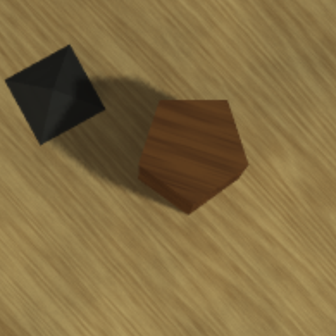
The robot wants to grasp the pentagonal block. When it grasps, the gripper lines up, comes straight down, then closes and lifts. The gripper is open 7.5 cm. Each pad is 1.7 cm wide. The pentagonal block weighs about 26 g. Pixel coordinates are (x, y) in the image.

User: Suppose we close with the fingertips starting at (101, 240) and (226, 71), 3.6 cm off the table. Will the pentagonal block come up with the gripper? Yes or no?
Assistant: Yes
